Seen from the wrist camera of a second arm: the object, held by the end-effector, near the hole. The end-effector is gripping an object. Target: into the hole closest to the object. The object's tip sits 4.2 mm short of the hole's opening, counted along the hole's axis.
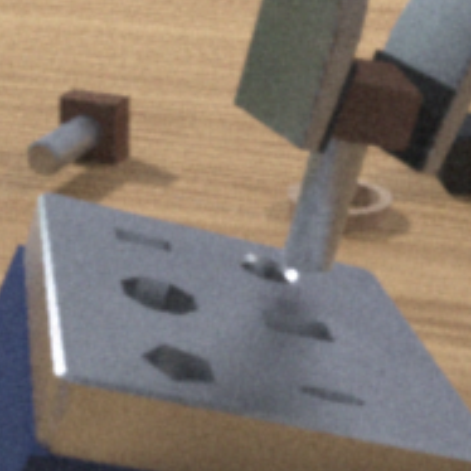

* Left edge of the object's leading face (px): (285, 260)
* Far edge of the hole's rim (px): (270, 261)
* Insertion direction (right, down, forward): [-0.30, 0.86, 0.42]
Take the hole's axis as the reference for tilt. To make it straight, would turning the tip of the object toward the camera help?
Yes
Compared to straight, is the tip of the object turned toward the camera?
No
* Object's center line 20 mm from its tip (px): (332, 172)
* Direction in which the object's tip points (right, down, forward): [-0.21, 0.85, 0.48]
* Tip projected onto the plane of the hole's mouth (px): (298, 285)
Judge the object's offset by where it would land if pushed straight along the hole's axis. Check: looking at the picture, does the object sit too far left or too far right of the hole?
Too far right
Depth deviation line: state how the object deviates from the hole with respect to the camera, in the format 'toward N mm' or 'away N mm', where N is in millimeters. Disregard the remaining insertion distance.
toward 3 mm
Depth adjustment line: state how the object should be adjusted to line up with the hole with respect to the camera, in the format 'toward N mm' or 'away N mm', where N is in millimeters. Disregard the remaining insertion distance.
away 3 mm
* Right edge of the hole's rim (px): (292, 278)
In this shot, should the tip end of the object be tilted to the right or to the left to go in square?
It should be tilted to the left.
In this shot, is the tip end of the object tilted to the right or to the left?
It's tilted to the right.
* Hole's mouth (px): (267, 269)
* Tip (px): (305, 266)
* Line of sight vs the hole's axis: 71°
